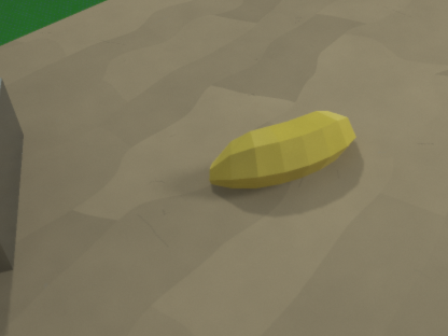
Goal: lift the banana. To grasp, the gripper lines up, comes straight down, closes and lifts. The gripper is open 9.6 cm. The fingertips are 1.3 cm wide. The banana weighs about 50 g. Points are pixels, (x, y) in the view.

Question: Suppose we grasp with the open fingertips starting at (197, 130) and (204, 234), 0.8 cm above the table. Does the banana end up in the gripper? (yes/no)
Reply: no
